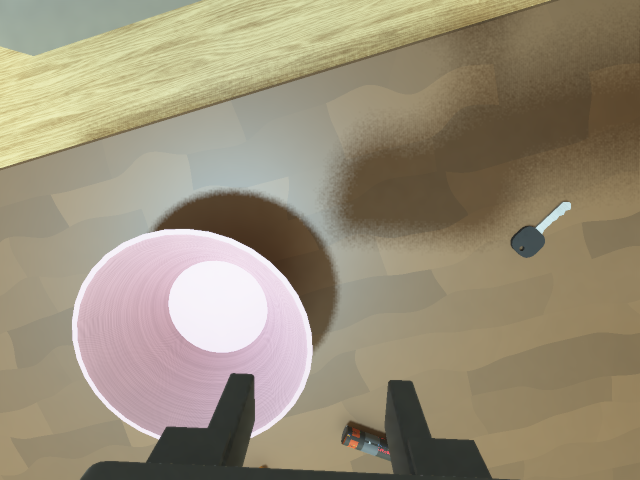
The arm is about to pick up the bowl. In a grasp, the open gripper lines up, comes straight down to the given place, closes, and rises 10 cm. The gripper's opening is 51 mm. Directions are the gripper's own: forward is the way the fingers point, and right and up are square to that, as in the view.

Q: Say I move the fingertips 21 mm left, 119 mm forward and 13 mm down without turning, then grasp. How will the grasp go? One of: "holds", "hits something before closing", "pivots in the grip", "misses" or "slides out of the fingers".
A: pivots in the grip

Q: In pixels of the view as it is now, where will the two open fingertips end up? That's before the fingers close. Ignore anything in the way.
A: [257, 302] and [330, 305]

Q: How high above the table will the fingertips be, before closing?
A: 50 mm
